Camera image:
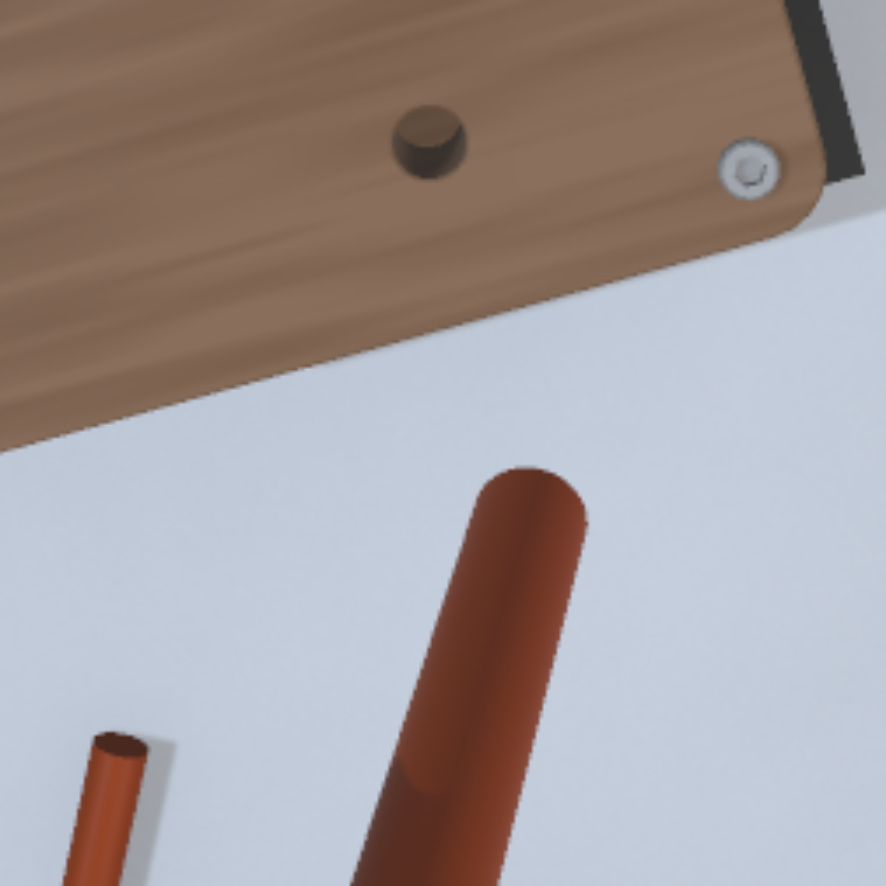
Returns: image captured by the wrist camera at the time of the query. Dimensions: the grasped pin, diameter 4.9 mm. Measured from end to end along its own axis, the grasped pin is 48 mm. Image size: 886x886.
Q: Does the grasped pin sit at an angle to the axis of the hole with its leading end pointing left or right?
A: right
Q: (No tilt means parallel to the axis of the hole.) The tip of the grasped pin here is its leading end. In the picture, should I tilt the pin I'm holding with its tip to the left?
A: Yes
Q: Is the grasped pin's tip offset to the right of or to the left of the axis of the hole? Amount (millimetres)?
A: right, 2.8 mm
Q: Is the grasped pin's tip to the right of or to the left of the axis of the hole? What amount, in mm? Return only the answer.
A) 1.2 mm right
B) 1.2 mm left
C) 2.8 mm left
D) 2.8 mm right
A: D
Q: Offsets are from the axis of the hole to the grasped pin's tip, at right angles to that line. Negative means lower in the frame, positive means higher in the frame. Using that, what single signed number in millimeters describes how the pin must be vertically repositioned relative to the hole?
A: -2.0 mm
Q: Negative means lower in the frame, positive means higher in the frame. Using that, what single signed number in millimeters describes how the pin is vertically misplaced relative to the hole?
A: +2.0 mm
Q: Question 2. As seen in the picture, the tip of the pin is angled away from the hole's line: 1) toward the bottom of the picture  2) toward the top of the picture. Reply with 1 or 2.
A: 2
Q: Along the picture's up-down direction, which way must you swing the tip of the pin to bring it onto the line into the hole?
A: Downward
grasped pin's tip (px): [530, 518]
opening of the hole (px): [429, 143]
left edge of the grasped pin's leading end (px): [474, 513]
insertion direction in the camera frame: [0.01, -0.16, 0.99]
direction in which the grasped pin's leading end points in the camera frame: [0.19, -0.31, 0.93]
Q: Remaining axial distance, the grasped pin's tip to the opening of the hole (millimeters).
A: Can't tell exactly from nearly end-on: roughly 75 to 97 mm. A look from the side would settle it.
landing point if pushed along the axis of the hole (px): [470, 115]
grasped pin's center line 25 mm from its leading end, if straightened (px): [566, 758]
